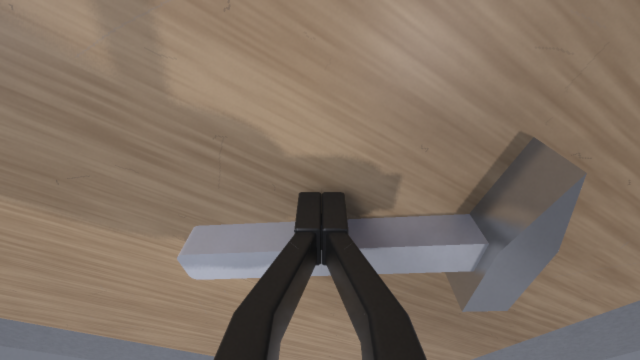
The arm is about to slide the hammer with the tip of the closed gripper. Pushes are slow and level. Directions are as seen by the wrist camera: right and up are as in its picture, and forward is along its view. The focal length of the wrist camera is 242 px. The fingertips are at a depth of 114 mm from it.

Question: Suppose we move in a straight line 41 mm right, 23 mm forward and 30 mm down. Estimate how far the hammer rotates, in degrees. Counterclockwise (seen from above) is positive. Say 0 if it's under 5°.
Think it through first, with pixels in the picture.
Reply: The push goes from (321, 210) to (393, 259).
In the picture, it goes mostly right.
The center of mass is at (481, 250). Projected to the push's height, it's at (475, 241).
The push's line passes below the center of mass.
Pushing right, below the center of mass, turns it counterclockwise.
Answer: 41

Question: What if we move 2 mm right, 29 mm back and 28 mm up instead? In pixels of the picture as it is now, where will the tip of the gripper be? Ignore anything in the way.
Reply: (328, 141)
